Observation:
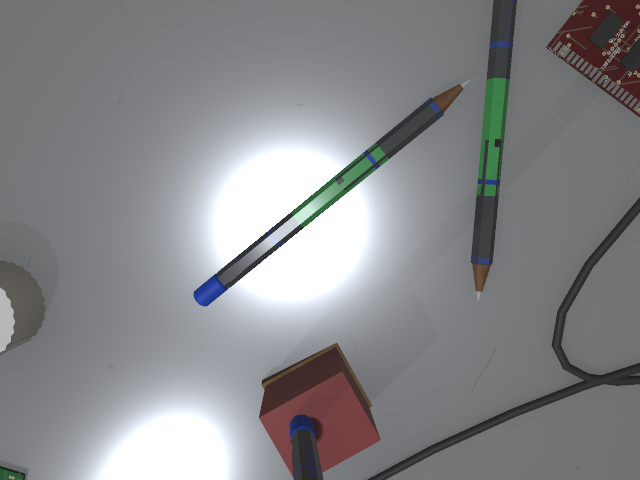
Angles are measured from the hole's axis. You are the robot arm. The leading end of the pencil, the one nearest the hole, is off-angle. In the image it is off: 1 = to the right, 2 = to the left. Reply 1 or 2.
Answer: 2
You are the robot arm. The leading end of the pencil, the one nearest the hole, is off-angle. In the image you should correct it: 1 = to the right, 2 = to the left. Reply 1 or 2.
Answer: 1
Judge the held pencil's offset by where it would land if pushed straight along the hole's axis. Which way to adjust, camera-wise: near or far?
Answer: Far.
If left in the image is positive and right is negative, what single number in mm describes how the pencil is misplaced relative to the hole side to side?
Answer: +3 mm
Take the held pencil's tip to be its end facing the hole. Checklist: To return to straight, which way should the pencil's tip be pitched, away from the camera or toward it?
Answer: The tip should be pitched 2° toward the camera.
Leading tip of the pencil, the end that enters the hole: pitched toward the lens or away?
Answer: Away
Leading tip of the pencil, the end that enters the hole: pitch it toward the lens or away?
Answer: Toward the lens
